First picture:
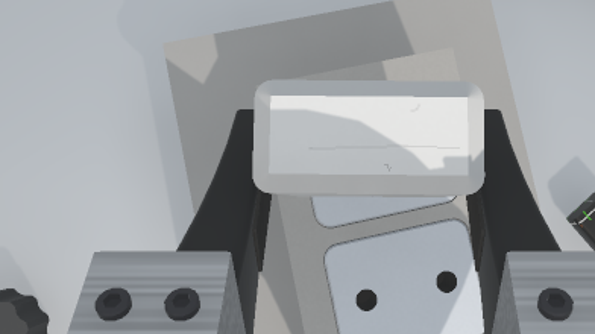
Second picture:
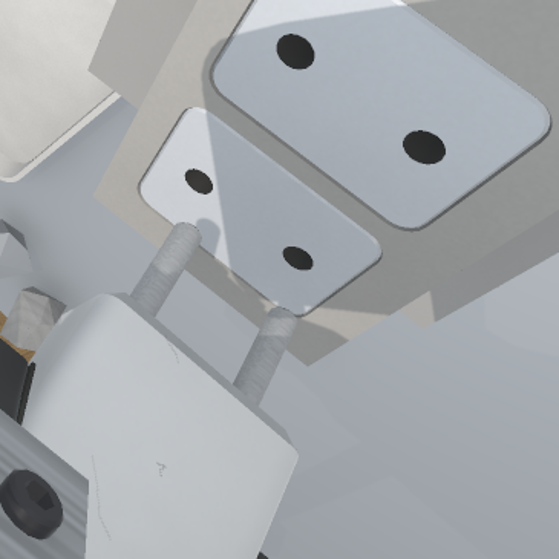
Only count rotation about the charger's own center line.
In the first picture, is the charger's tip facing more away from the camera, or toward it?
Away
